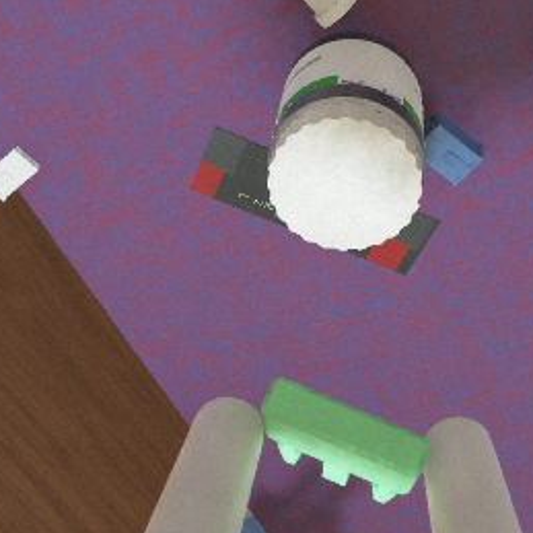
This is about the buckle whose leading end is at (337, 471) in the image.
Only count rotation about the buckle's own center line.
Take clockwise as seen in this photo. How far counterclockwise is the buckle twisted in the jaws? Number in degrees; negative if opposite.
-18

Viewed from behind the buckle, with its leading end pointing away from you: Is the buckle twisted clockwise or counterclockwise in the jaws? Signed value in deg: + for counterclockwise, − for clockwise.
-18

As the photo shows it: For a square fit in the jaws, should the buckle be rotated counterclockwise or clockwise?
Counterclockwise

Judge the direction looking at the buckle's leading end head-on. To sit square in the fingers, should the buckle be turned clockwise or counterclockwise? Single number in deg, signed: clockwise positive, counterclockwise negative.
18
